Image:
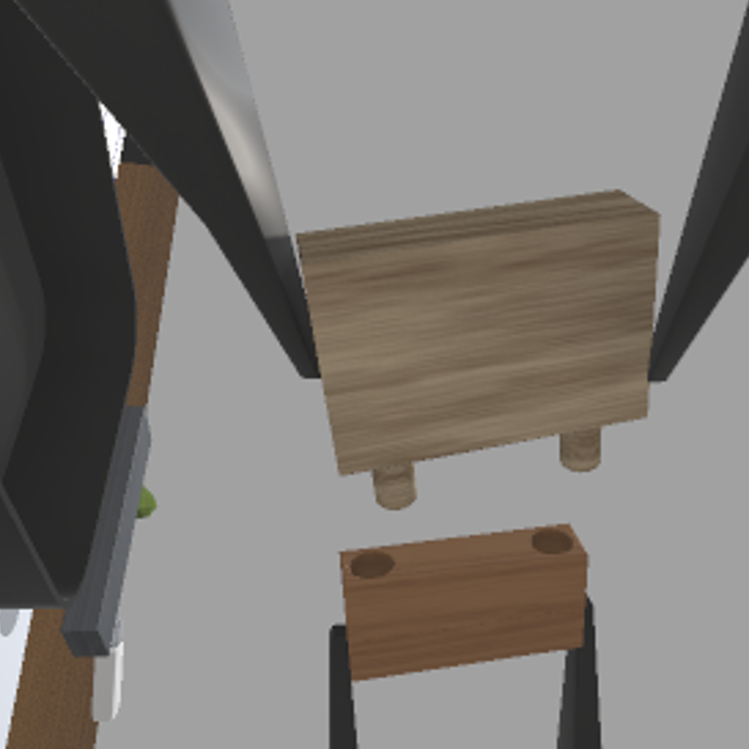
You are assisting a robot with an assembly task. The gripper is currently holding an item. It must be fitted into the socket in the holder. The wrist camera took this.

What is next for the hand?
Swing the item's tail end 3.2° right and 5.7° away from the camera, pivoting on its leading end. Twist it 2.0° clockwise, as seen from its tail end. Move the item 6 mm left and 2 mm towards the camera. Then slide it straight in.
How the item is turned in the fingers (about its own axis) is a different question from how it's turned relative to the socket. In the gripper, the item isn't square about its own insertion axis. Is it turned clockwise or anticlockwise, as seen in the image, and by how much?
anticlockwise, 15.2°
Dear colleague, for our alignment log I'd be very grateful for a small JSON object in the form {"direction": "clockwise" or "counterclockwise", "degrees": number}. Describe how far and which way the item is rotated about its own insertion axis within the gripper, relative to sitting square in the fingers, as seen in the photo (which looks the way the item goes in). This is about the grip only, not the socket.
{"direction": "counterclockwise", "degrees": 15.2}
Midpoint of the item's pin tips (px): [490, 480]
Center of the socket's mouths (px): [463, 552]
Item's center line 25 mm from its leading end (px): [484, 379]
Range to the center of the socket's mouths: 17.9 cm
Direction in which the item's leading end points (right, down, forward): [0.07, 0.86, 0.51]
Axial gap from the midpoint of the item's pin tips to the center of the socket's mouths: 18 mm
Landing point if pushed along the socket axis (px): [490, 547]
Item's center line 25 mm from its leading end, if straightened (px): [491, 374]
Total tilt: 6.5°
